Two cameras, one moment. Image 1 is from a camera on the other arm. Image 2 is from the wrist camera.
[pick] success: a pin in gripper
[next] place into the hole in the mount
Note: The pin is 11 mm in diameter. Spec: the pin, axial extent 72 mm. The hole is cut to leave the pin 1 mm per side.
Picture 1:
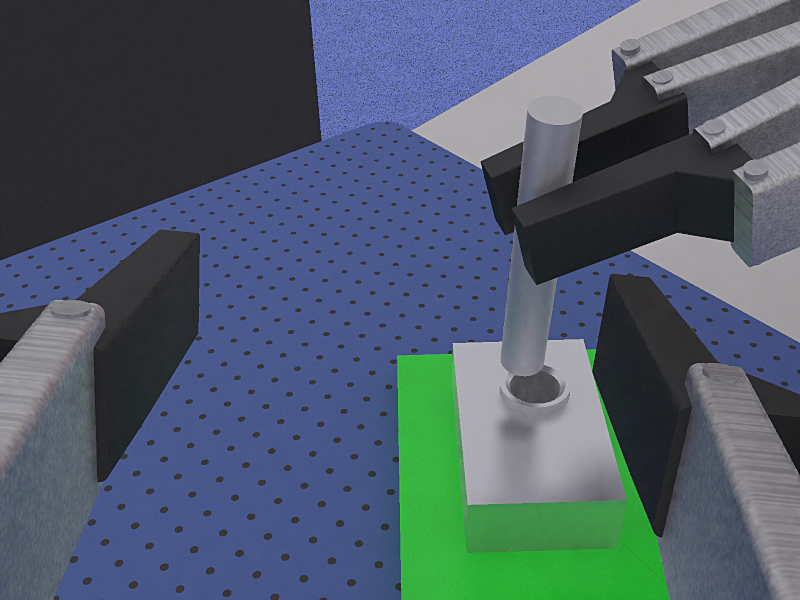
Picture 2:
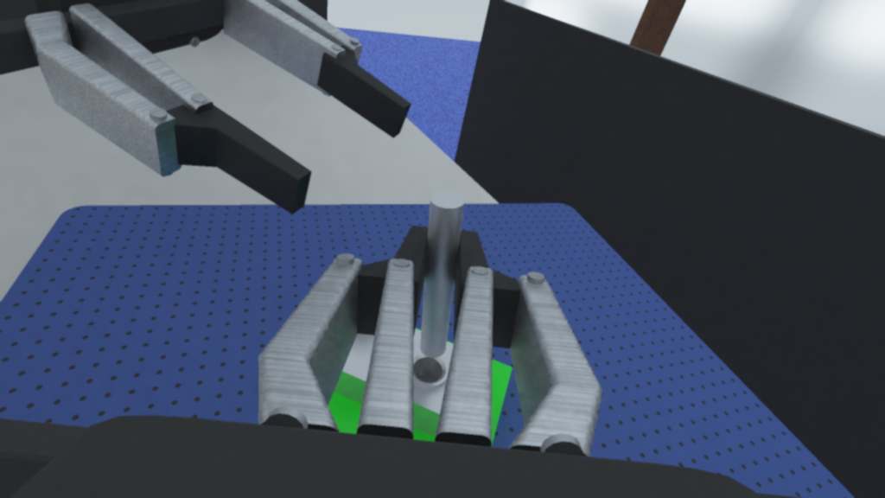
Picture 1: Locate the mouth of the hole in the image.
(535, 383)

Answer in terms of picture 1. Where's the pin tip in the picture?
(522, 360)

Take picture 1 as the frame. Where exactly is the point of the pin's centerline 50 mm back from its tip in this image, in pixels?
(543, 200)

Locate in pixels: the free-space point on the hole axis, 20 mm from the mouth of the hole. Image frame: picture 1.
(540, 322)

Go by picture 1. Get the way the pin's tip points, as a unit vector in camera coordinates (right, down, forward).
[0.00, 0.73, 0.68]

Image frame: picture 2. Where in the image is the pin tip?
(433, 347)

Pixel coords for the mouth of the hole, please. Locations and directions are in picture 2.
(428, 367)

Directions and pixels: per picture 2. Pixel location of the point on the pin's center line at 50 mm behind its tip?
(442, 254)

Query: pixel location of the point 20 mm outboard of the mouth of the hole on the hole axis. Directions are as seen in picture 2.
(436, 337)

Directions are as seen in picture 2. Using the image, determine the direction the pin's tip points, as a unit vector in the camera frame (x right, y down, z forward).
[-0.08, 0.80, 0.59]

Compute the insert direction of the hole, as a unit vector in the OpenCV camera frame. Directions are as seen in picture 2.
[-0.18, 0.78, 0.59]

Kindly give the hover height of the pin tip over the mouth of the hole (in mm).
8.8 mm

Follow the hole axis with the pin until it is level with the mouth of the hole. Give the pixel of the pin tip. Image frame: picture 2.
(429, 360)

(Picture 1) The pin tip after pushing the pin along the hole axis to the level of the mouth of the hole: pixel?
(520, 386)

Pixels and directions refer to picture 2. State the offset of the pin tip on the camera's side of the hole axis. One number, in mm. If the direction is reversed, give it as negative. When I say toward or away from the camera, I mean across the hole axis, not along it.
-4.0

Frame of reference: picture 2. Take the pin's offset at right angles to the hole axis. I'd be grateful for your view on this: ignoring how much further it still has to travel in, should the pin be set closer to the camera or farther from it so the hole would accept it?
closer

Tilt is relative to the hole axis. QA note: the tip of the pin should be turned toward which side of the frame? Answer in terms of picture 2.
Left
